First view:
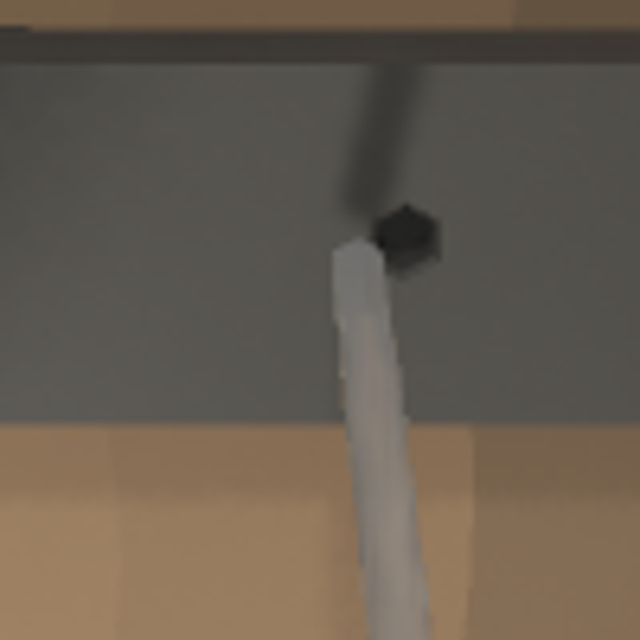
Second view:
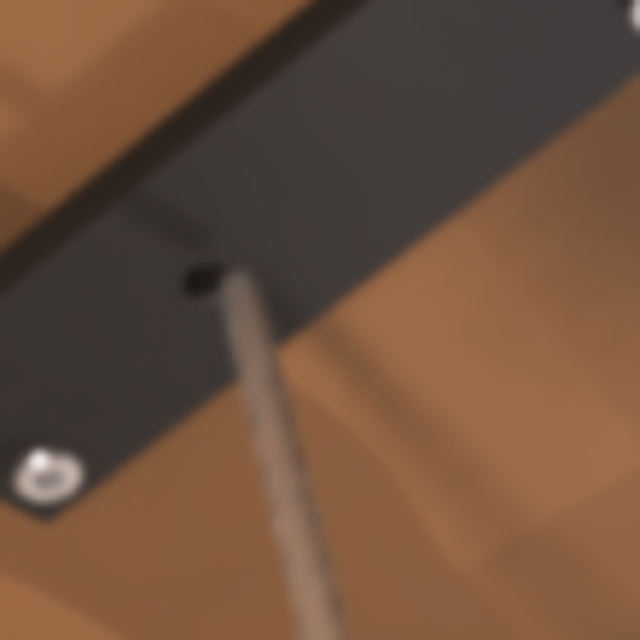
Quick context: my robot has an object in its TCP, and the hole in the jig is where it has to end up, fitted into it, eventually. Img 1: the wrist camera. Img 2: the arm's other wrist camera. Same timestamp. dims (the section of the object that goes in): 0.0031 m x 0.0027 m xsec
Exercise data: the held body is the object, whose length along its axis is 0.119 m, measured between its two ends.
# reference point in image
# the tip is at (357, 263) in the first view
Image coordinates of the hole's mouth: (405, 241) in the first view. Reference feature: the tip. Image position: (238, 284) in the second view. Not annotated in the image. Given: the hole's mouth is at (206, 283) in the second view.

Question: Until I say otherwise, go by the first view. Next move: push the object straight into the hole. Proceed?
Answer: Not yet. Move the object 2.9 mm right. Then push it straight in.
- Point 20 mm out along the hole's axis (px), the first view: (430, 409)
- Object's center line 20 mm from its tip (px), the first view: (376, 429)
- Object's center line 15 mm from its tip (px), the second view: (274, 429)
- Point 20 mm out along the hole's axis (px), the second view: (247, 478)
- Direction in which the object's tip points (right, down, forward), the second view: [-0.30, -0.61, 0.73]
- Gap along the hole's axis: 2.6 mm
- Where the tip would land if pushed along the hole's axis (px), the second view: (233, 262)
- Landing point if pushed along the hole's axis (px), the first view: (354, 243)
